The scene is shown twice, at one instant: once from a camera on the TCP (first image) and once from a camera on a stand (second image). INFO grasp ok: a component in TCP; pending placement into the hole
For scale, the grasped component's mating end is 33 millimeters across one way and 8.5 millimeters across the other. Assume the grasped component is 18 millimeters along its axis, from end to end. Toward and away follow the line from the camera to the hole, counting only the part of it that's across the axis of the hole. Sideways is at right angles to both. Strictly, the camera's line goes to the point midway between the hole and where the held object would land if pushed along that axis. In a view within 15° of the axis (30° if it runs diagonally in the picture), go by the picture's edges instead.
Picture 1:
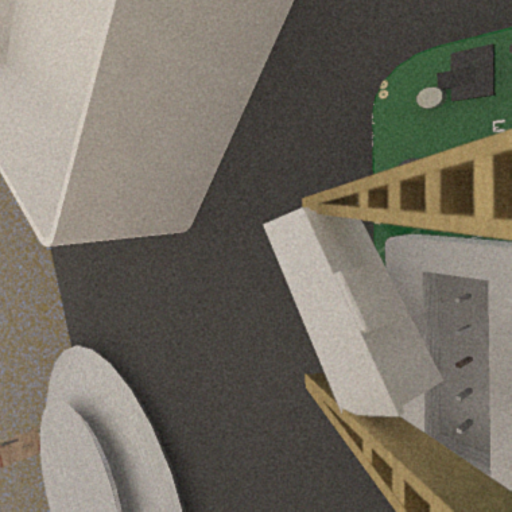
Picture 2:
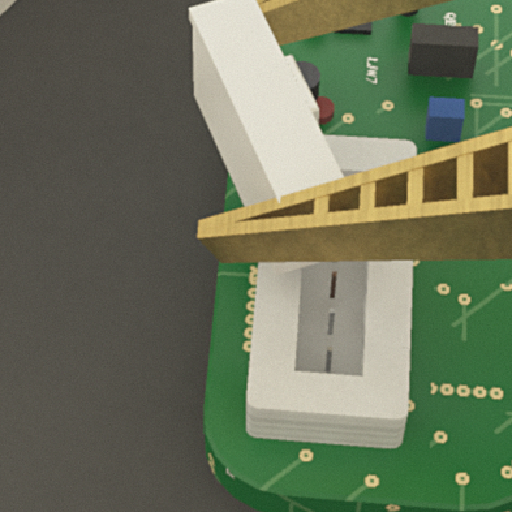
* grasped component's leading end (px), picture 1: (373, 291)
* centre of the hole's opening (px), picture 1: (454, 367)
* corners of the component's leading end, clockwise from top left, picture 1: (317, 221), (355, 207), (444, 380), (392, 381)
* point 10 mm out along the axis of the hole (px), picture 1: (430, 382)
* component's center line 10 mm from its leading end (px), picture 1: (346, 299)
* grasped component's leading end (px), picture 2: (262, 174)
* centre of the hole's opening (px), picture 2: (335, 267)
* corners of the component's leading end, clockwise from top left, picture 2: (194, 96), (249, 80), (334, 258), (275, 276)
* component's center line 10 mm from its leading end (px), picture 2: (263, 130)
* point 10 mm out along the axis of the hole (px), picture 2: (339, 226)
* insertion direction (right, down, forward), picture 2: [0.05, 0.54, 0.84]
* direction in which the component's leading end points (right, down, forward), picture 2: [0.05, 0.54, 0.84]
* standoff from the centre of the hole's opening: 4.1 mm
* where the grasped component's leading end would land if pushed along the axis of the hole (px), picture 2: (261, 191)
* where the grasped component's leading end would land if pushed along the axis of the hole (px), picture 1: (383, 288)

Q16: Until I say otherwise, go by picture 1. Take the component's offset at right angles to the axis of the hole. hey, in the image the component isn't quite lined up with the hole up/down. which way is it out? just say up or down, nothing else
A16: up

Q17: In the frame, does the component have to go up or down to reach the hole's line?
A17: It has to go down in the frame.

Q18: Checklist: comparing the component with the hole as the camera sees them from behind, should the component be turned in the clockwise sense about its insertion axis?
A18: Yes

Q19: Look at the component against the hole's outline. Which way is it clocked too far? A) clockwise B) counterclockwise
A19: B

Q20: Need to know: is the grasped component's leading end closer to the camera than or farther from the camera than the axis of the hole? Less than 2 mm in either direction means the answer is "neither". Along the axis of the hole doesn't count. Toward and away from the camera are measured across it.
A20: neither

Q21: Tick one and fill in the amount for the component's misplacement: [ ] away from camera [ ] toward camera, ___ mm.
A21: Away from camera, 0.8 mm

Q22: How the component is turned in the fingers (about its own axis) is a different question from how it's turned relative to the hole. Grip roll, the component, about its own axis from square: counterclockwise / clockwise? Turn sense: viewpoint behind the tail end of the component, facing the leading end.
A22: counterclockwise
